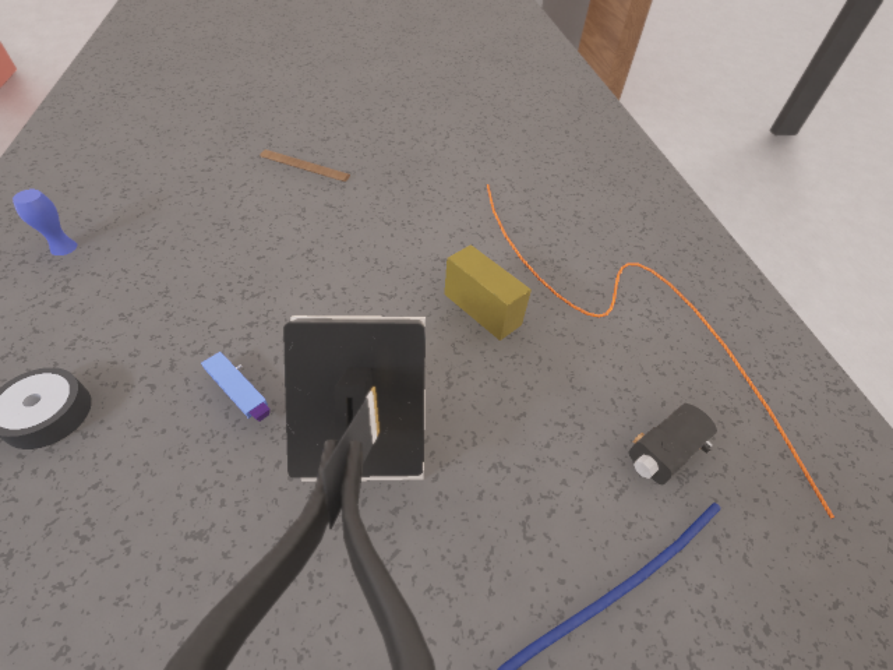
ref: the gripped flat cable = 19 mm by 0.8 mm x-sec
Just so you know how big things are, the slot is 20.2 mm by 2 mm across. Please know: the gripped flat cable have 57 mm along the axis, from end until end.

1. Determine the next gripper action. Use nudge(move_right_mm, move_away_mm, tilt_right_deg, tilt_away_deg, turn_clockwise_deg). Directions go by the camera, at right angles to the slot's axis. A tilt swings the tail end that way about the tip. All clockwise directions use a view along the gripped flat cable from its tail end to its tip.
nudge(-7.9, 8.8, 6, -12, 3)

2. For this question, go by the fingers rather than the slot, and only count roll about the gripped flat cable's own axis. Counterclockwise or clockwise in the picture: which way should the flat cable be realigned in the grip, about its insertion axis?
clockwise

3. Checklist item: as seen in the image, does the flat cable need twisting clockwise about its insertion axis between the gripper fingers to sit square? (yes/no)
Yes

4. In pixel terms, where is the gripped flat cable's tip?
(376, 409)

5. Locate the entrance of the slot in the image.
(350, 423)

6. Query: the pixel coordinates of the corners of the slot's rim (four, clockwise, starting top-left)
(347, 397), (352, 397), (353, 447), (347, 447)

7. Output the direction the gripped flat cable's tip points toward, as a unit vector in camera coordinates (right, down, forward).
[0.09, -0.29, 0.95]

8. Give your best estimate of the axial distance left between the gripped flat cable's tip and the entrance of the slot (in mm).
1.9 mm

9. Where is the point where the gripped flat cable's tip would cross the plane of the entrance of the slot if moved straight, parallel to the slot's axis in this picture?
(376, 408)
